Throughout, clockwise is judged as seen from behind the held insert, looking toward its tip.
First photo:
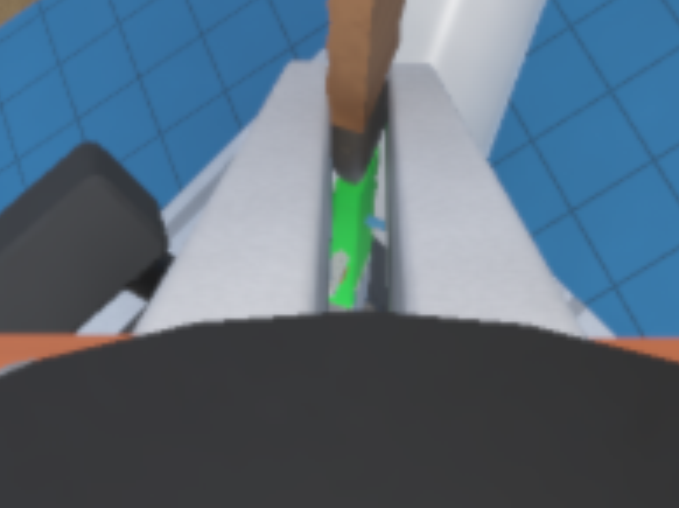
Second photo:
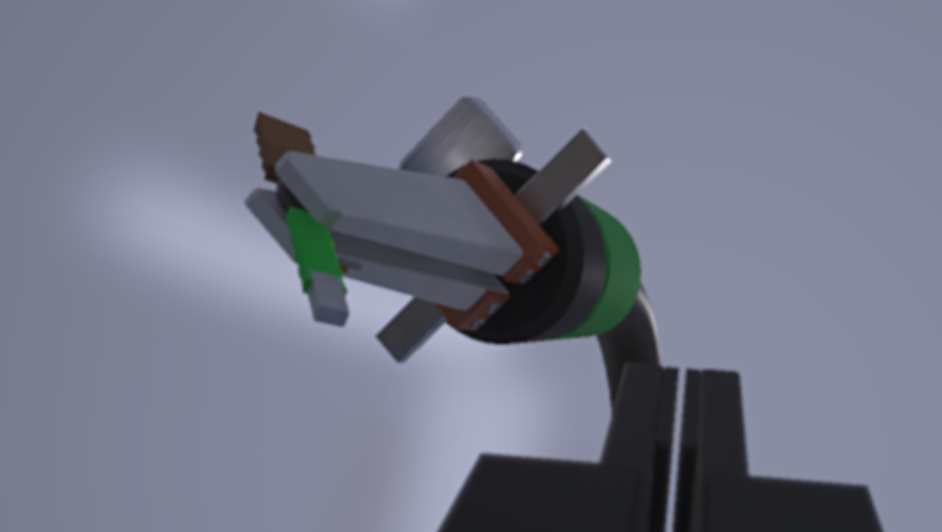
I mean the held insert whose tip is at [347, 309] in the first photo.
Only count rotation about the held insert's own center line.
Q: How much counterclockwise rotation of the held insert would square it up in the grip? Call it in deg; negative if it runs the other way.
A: 19
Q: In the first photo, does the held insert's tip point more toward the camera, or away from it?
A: Away
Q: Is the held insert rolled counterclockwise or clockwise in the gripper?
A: Clockwise
